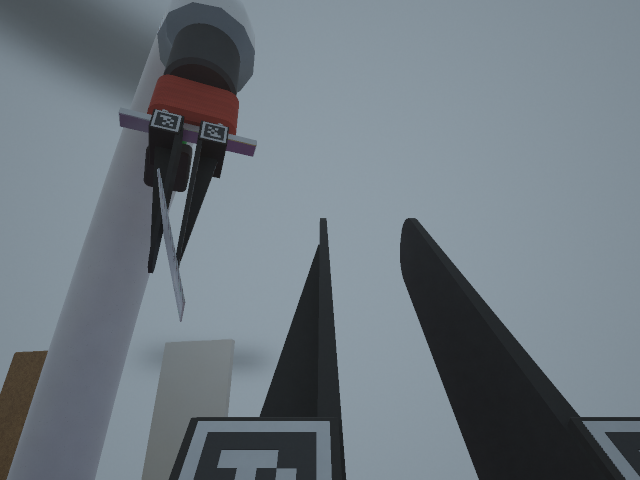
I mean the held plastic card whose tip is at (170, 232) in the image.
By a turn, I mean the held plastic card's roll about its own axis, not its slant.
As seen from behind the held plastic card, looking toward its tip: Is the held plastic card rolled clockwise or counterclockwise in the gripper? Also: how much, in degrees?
Clockwise, 19°

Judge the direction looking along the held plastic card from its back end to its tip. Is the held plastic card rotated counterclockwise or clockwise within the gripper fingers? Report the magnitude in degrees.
Clockwise, 19°

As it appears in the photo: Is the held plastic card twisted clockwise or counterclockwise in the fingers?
Counterclockwise

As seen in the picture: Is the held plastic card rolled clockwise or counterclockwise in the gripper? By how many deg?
Counterclockwise, 19°
